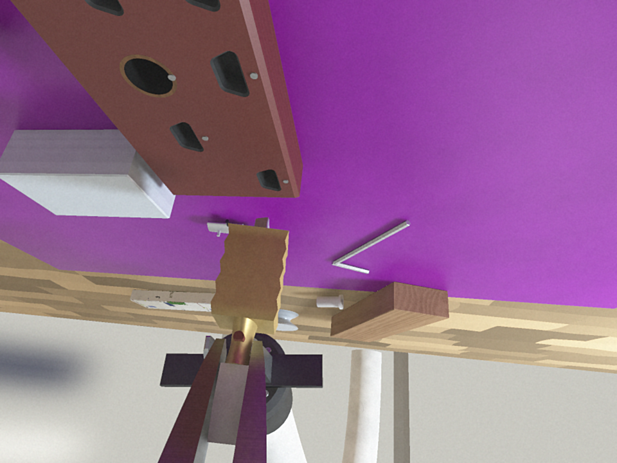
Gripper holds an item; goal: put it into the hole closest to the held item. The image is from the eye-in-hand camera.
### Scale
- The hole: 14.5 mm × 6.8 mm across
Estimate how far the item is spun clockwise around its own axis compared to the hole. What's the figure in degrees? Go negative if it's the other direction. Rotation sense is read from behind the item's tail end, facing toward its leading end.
10
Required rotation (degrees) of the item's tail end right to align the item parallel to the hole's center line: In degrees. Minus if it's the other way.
1
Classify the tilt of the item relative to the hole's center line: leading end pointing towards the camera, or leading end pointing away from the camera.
Away
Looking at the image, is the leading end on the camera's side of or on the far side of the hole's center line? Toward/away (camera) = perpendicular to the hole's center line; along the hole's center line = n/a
Far side
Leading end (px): x=262, y=224
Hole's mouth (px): x=268, y=180
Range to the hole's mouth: 15.3 cm
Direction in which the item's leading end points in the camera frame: [0.10, -0.88, 0.46]
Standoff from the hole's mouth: 16.6 mm
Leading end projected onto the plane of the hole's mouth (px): x=268, y=187
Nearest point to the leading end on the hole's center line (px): x=262, y=218
